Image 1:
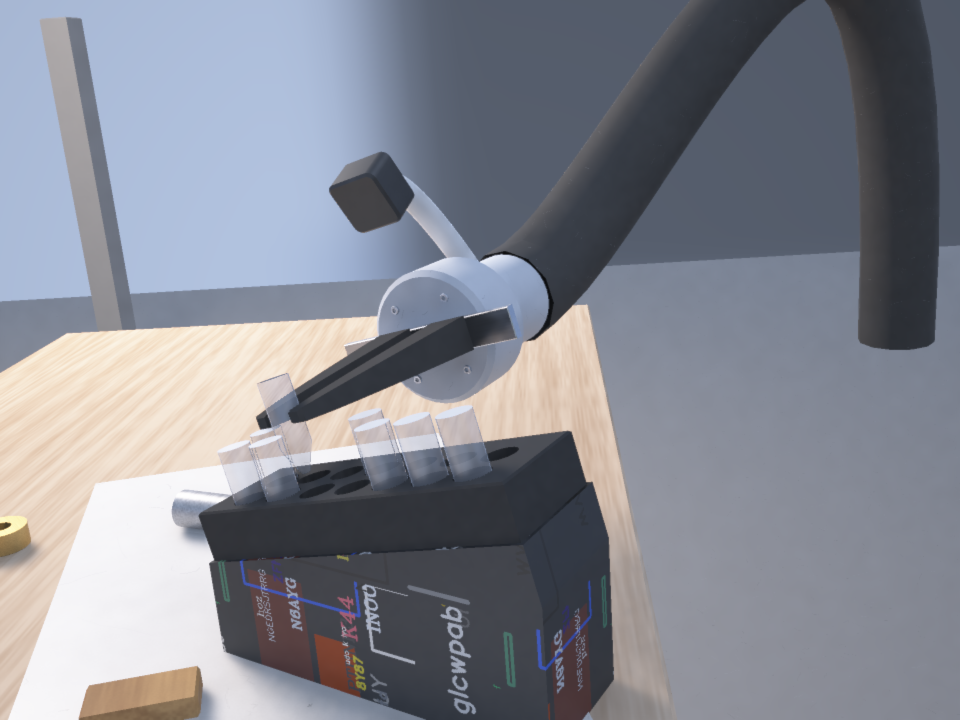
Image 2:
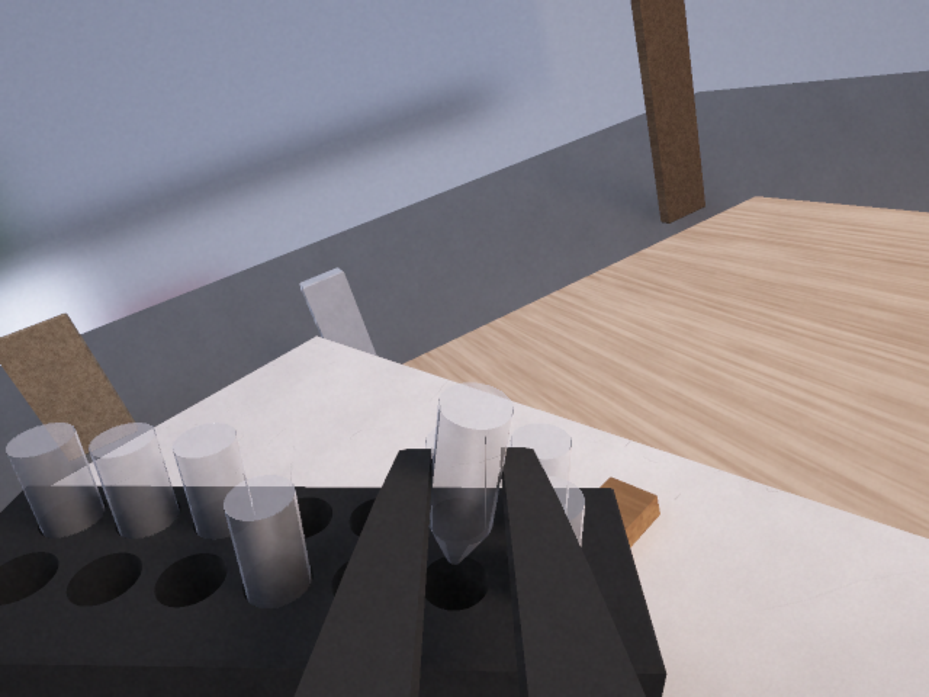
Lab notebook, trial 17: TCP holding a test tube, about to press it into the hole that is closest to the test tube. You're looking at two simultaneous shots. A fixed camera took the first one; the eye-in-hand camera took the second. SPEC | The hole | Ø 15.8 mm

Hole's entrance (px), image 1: x=313, y=476
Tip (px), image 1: x=306, y=472
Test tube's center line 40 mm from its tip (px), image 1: x=275, y=388
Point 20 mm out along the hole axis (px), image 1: x=300, y=435
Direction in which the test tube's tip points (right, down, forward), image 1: [0.34, 0.94, 0.00]
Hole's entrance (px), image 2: x=454, y=581
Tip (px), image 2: x=454, y=557
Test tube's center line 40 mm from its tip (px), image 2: x=473, y=424
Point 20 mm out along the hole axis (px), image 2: x=452, y=514
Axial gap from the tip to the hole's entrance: 3.5 mm
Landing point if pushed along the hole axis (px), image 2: x=454, y=568
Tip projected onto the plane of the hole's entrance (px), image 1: x=308, y=480

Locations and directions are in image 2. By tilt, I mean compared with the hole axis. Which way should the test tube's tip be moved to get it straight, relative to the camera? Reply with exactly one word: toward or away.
toward

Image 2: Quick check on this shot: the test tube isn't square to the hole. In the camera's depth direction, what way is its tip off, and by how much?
Away from the camera, 6°

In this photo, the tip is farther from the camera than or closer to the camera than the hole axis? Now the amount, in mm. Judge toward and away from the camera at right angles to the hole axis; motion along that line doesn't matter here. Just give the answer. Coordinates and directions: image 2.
Farther, 3.8 mm

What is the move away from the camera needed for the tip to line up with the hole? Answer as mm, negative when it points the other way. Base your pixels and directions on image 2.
-3.8

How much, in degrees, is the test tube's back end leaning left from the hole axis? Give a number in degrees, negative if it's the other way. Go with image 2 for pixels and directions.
-7

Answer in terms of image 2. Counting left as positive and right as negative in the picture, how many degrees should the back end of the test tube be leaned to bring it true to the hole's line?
7°
